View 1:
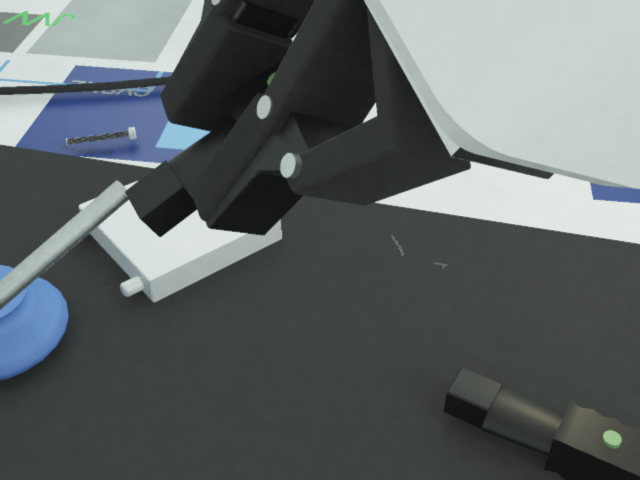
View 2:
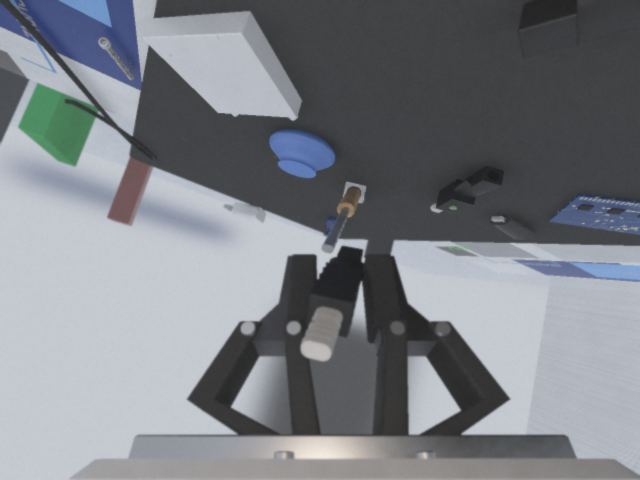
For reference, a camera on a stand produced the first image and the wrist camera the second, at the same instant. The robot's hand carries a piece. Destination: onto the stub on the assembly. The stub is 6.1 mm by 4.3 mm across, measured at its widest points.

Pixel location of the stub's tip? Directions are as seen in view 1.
(123, 189)

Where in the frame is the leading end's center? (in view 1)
(142, 214)

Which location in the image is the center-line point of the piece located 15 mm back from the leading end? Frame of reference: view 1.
(194, 175)

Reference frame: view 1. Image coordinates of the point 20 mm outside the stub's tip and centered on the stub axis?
(186, 135)

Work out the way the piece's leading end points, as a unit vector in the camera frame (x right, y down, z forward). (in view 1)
[-0.80, 0.61, 0.00]

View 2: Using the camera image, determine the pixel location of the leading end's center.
(351, 255)

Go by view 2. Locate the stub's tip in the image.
(327, 248)

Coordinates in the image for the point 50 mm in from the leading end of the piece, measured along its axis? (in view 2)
(332, 306)

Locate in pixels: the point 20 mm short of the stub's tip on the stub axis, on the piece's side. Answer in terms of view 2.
(318, 267)

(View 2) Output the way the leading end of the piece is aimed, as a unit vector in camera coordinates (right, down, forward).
[0.22, -0.29, 0.93]

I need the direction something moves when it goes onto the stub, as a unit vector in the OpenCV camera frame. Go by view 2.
[0.21, -0.37, 0.91]

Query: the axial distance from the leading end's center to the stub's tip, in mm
1.4 mm

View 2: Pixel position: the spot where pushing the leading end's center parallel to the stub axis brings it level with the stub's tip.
(351, 254)

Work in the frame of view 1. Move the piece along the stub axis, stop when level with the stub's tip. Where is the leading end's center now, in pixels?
(137, 218)

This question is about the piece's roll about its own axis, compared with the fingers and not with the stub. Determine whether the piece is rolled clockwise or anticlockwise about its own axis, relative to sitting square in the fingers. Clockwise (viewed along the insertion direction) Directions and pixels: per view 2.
clockwise

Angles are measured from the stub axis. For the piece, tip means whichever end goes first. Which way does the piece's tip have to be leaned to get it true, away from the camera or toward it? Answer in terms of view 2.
Toward

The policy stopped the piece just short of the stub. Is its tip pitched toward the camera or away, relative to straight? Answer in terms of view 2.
Its tip is pitched away from the camera.

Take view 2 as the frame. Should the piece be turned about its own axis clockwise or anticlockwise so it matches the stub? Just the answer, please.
clockwise

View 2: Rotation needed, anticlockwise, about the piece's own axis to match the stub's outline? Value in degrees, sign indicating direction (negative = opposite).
-4

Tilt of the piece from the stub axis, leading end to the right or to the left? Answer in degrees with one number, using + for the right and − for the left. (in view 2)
2
